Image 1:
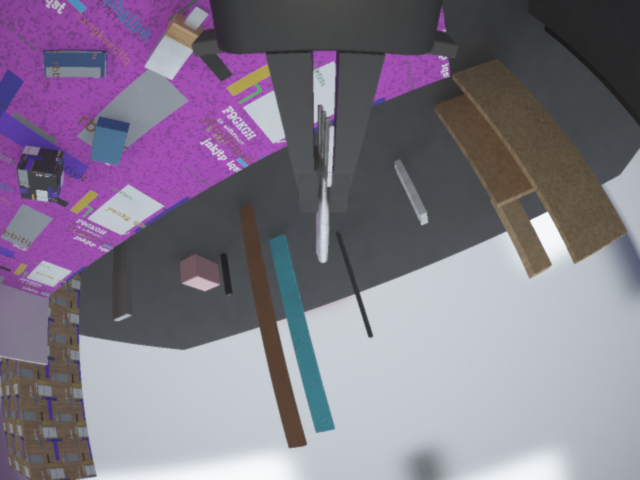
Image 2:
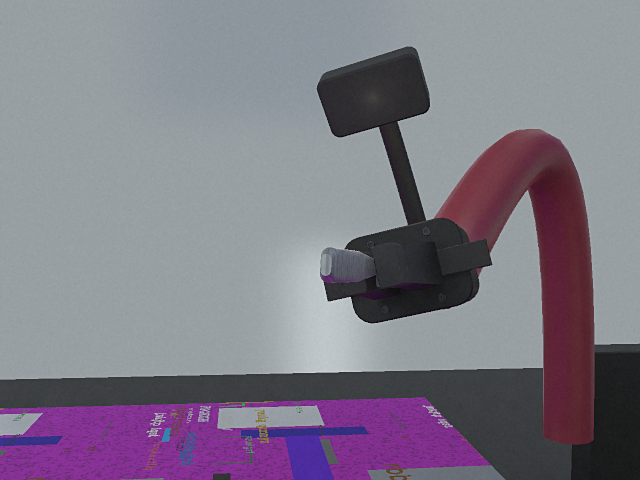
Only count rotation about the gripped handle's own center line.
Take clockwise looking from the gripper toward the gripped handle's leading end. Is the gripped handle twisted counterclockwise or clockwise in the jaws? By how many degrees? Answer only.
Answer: 16° counterclockwise
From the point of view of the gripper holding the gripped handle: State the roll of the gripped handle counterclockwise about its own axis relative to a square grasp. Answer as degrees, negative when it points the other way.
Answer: +16
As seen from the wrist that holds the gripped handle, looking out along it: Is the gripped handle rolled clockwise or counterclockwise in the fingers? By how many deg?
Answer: 16° counterclockwise
